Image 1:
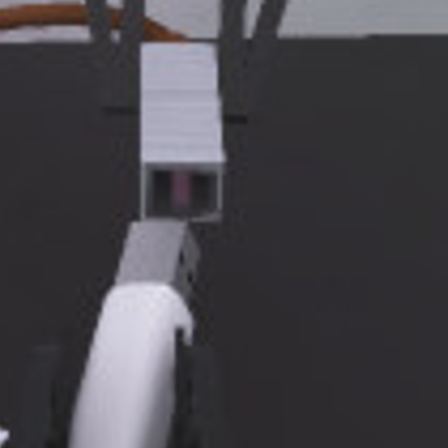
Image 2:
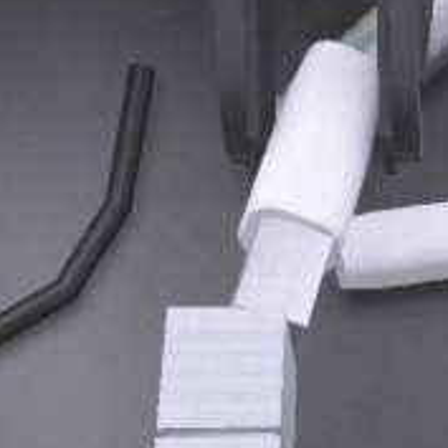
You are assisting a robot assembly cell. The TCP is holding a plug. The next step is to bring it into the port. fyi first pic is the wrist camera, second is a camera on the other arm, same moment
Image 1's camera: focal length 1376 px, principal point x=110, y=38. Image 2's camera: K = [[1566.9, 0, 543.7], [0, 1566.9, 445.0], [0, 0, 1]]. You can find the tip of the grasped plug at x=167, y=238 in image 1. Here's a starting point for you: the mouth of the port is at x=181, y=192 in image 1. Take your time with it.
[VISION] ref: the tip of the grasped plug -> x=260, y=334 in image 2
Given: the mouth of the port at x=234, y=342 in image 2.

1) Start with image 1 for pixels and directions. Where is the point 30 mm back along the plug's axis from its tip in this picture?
x=120, y=429

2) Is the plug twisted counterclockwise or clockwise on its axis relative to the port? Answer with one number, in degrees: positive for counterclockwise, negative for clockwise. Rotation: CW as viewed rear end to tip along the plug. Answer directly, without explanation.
22

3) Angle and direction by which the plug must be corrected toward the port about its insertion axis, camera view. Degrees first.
22° clockwise

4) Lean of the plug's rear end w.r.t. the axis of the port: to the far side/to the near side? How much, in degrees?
far side, 1 degree

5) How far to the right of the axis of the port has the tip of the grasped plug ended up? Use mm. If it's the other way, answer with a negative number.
-2

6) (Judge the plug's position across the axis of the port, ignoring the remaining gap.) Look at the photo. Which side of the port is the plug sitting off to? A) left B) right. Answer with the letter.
A

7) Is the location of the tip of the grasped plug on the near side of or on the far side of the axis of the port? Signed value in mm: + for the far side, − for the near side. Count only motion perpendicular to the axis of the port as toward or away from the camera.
4

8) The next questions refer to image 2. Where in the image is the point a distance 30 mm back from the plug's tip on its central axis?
x=329, y=119

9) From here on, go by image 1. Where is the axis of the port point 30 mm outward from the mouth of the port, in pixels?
x=188, y=376

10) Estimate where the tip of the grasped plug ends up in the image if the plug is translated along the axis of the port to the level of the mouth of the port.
x=167, y=216

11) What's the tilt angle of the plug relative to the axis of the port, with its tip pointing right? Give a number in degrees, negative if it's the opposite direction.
12

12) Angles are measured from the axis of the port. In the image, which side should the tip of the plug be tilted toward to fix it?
Left

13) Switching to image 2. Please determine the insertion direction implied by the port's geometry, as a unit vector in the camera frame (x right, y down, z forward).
[0.05, 0.86, -0.51]

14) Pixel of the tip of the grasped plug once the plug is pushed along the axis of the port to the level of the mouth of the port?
x=258, y=368
